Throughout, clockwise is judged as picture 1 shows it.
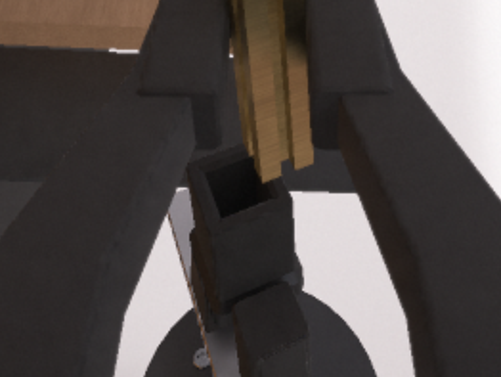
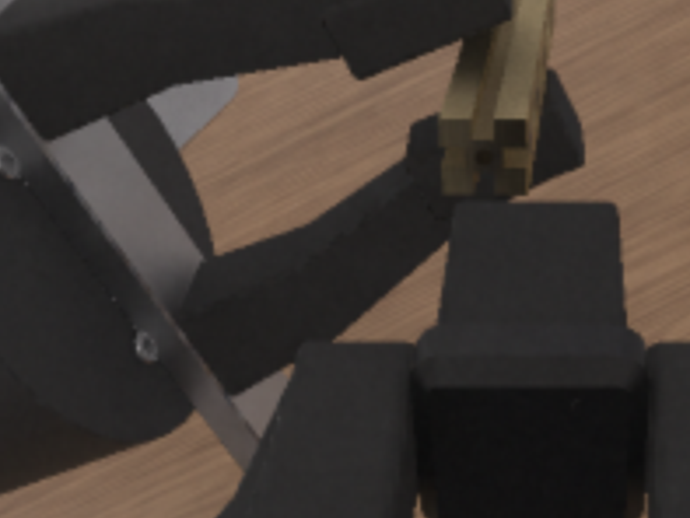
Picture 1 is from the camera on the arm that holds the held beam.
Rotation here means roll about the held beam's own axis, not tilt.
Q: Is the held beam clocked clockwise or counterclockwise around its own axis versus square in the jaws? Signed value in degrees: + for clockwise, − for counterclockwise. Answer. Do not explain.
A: -23

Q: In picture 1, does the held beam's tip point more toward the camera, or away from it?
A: away

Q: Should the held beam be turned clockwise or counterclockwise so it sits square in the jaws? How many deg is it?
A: 23° clockwise
